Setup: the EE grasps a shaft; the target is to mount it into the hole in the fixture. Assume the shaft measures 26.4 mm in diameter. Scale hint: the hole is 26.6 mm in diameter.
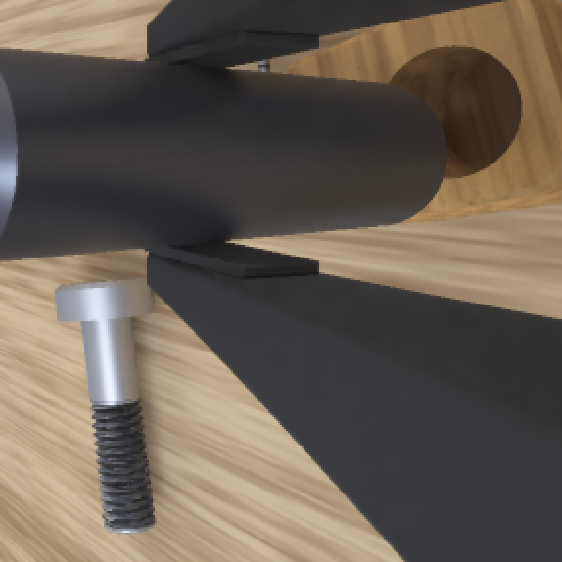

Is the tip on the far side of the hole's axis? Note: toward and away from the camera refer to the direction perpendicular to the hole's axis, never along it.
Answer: Yes
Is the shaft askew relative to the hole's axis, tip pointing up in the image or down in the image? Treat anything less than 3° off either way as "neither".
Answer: neither
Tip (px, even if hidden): (377, 154)
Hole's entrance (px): (444, 112)
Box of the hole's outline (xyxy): [379, 45, 521, 178]
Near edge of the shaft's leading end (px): (441, 160)
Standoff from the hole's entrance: 20.9 mm
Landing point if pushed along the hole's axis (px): (436, 156)
